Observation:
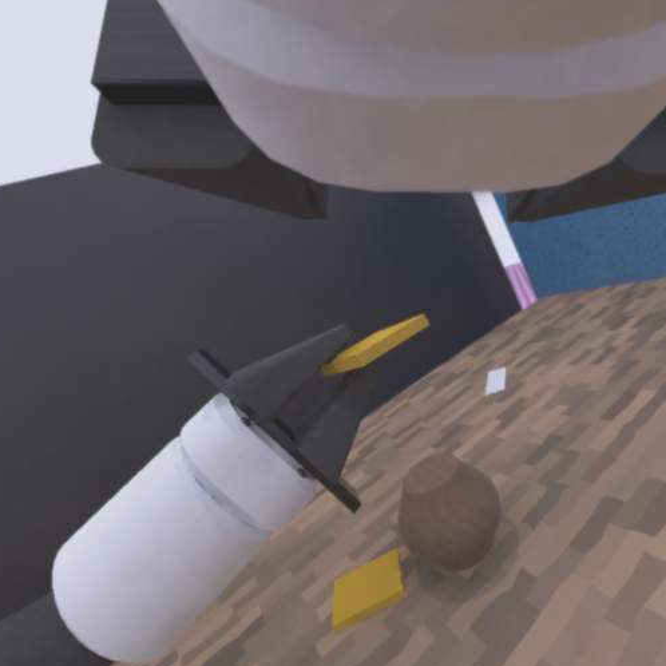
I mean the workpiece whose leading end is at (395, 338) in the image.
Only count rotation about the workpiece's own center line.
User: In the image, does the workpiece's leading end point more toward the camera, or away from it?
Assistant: toward

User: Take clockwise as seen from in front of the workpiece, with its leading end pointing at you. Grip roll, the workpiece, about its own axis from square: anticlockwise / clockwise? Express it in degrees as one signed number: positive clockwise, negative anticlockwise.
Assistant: 17

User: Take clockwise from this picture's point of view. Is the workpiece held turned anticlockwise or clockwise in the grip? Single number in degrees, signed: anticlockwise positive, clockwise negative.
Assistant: -17

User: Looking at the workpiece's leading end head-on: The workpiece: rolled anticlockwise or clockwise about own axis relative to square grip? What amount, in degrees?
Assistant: clockwise, 17°
